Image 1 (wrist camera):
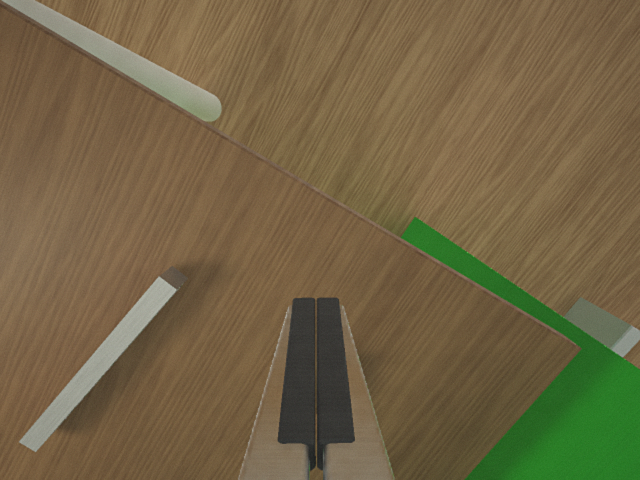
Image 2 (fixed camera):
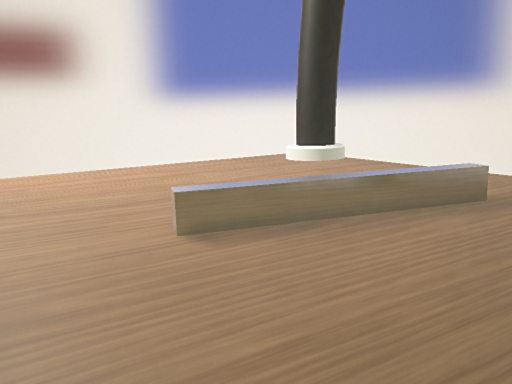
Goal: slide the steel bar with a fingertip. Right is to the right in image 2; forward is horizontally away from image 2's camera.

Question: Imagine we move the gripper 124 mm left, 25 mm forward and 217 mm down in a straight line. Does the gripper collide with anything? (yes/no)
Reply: yes
